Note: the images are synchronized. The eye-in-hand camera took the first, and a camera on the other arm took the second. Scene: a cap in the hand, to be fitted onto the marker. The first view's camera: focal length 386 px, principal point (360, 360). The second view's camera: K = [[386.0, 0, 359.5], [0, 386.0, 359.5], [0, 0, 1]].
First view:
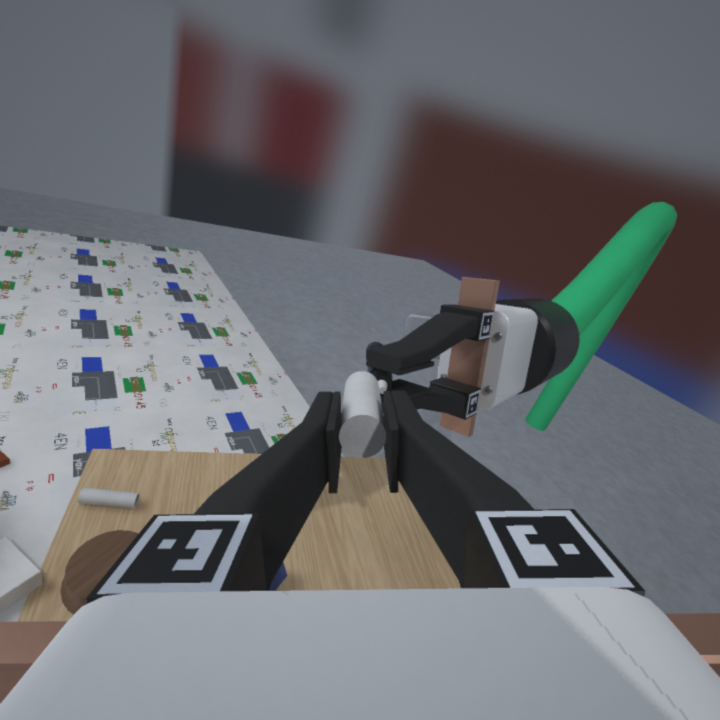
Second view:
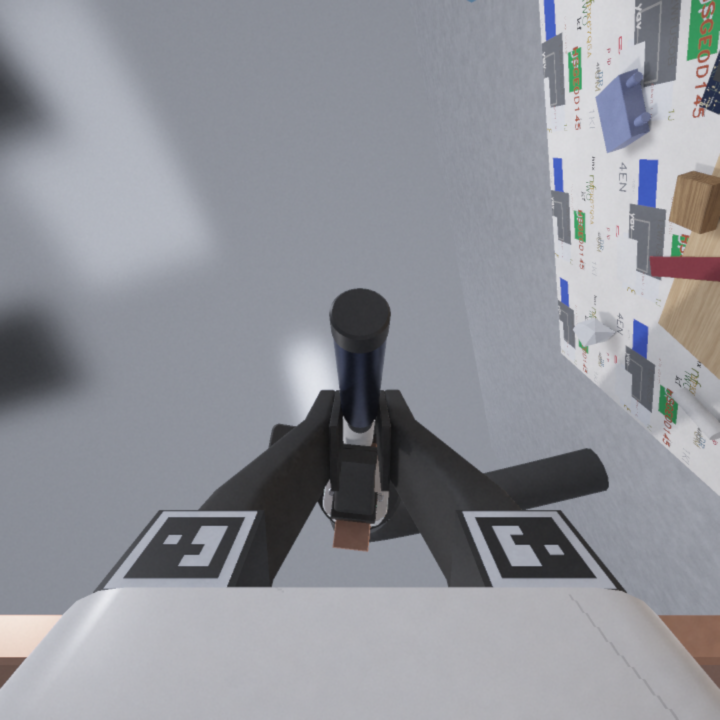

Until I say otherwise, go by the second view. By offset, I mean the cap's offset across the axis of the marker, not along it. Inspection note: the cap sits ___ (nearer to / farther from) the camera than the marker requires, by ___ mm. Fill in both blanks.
Farther from, 9 mm
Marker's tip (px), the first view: (382, 390)
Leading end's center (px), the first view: (361, 387)
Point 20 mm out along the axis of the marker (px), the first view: (385, 407)
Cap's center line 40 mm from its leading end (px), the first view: (362, 425)
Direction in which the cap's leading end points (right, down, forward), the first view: [0.00, -0.25, 0.97]
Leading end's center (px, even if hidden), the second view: (357, 404)
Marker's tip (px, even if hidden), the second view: (360, 426)
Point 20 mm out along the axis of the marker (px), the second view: (360, 440)
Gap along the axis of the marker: 1 mm
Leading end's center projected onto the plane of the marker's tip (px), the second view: (357, 403)
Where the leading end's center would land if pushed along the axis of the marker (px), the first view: (361, 386)
